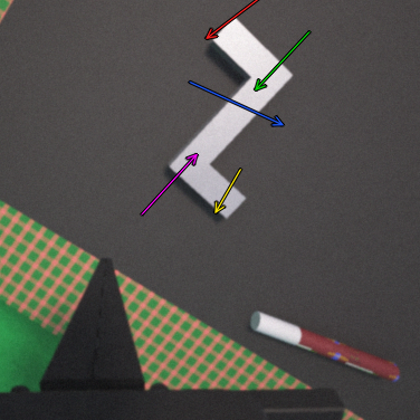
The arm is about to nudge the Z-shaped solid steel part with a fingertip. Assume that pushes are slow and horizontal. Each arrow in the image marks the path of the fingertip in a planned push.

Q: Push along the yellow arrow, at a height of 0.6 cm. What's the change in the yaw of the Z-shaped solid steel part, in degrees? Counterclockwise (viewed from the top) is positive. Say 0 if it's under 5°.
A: -12
